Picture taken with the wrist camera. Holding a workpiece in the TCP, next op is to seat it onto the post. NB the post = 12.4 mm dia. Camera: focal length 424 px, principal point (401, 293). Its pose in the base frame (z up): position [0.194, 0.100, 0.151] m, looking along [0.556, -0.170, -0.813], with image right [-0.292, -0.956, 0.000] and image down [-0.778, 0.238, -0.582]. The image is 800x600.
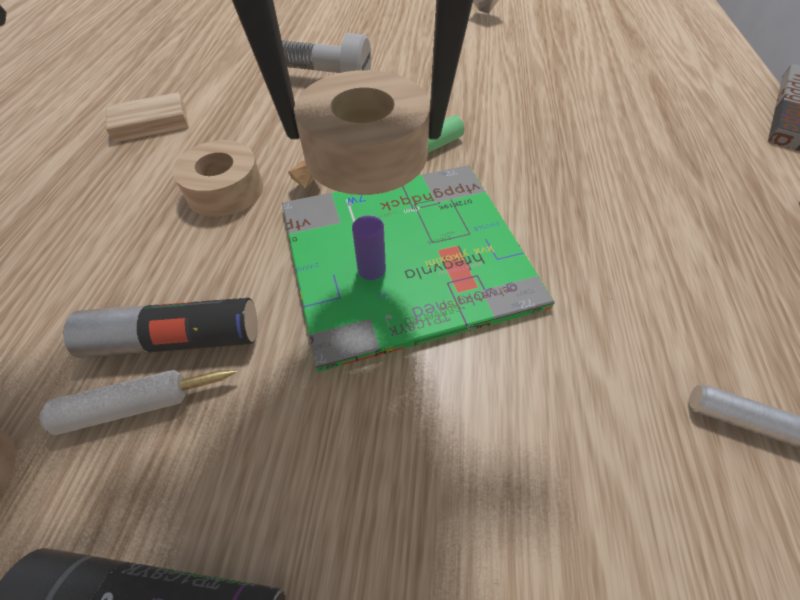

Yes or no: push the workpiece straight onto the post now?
Yes. It's lined up and straight, so slide it straight on.
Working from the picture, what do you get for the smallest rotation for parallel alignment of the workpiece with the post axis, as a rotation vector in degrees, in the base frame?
[0, 0, 0]
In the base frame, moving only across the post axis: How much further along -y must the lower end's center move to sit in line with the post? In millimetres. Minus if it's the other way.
-1.6
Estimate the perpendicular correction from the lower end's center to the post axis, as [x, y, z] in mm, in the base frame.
[0.0, 1.6, 0.0]
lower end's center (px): (366, 154)
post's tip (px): (367, 224)
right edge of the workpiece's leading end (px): (426, 150)
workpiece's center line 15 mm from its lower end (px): (363, 111)
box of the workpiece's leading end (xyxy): [305, 119, 426, 195]
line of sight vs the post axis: 45°
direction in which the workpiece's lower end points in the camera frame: [0.00, 0.58, 0.81]
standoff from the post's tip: 31.4 mm
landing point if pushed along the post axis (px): (371, 223)
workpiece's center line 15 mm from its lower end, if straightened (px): (363, 111)
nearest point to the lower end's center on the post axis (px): (361, 155)
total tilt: 0°
